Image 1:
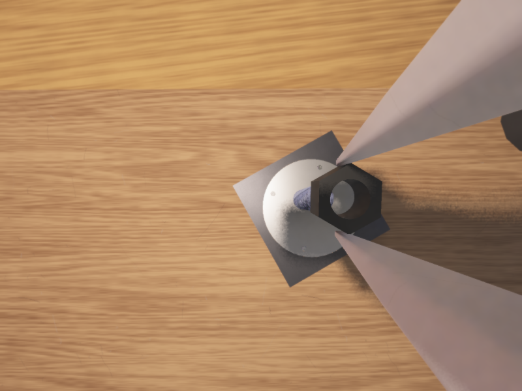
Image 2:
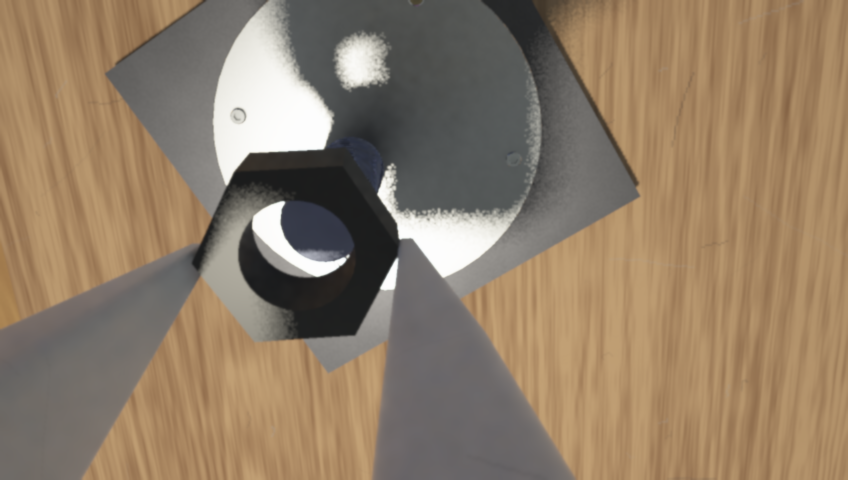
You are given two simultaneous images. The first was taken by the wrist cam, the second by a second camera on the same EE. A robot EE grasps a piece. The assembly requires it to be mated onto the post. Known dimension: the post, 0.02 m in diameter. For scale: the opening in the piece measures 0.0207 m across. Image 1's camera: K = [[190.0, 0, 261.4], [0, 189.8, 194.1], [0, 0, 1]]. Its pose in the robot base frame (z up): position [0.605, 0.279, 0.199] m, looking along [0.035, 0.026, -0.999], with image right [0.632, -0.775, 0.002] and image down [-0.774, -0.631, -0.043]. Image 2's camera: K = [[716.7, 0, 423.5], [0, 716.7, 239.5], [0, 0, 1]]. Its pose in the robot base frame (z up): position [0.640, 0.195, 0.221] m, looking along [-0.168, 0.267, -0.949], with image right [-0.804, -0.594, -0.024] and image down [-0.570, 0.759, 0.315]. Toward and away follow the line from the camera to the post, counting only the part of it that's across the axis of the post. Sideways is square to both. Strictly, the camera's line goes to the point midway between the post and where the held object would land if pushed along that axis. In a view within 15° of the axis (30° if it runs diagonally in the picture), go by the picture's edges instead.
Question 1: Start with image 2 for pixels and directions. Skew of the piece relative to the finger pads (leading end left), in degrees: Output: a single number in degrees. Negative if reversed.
3
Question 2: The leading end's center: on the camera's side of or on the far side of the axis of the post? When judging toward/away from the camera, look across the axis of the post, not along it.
camera's side
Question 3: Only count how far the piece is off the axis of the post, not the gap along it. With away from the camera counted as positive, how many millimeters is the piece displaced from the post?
-4 mm
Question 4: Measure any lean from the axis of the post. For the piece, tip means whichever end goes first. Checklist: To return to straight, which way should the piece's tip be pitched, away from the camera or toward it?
The tip should be pitched 3° toward the camera.
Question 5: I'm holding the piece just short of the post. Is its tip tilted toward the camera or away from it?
Away from the camera.
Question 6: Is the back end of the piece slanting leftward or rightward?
It slants rightward.
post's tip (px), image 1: (320, 198)
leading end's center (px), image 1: (337, 197)
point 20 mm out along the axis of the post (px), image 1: (330, 197)
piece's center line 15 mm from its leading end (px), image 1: (348, 198)
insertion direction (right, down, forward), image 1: [0.00, 0.04, 1.00]
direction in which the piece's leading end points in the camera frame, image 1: [0.00, -0.05, 1.00]
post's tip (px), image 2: (322, 223)
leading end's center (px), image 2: (305, 228)
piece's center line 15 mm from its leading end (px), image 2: (298, 253)
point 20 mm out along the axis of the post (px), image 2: (306, 253)
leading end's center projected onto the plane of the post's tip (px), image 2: (320, 204)
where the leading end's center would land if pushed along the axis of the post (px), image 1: (326, 197)
